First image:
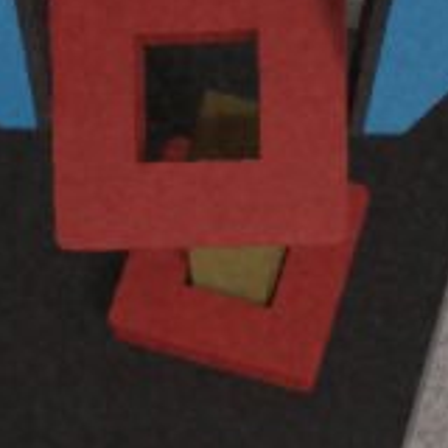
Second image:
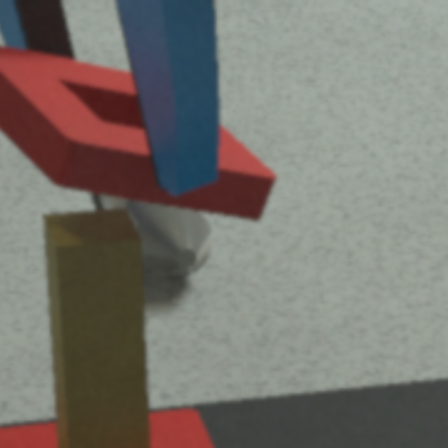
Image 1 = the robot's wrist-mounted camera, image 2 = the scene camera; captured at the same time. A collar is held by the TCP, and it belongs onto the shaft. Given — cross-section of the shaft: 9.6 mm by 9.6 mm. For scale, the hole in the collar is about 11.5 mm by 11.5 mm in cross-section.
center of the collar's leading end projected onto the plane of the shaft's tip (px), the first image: (207, 151)
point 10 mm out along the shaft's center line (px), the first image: (237, 93)

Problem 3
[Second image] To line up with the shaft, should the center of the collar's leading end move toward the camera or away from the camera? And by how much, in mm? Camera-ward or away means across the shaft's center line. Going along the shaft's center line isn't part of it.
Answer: away, 2.4 mm
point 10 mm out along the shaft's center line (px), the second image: (87, 144)
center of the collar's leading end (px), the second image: (108, 154)

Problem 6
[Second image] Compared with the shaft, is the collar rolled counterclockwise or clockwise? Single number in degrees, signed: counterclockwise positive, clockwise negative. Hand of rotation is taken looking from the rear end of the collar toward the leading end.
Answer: 16

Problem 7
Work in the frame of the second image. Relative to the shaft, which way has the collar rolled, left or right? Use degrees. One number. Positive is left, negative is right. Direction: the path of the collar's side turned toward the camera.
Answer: -16
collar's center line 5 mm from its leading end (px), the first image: (197, 97)

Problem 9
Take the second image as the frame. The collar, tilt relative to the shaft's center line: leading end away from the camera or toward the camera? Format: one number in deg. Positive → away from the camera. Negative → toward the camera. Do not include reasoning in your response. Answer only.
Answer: -4

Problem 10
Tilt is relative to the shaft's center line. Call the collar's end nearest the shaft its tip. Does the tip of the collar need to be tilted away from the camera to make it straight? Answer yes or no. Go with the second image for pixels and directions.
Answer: yes
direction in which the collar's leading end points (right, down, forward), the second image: [-0.40, 0.85, 0.33]
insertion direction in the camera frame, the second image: [-0.07, 0.86, 0.50]
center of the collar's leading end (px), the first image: (204, 104)
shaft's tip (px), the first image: (238, 141)

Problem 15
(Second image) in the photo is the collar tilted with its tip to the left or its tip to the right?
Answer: left

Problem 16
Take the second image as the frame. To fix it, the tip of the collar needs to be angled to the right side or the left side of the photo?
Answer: It needs to be angled to the right side.
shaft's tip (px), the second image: (91, 226)
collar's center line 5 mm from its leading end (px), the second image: (122, 113)
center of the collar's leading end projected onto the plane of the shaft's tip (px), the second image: (112, 234)

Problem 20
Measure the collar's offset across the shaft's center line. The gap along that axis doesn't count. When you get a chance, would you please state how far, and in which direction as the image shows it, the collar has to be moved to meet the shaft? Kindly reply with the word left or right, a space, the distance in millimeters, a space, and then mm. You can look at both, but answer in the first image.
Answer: right 3.2 mm
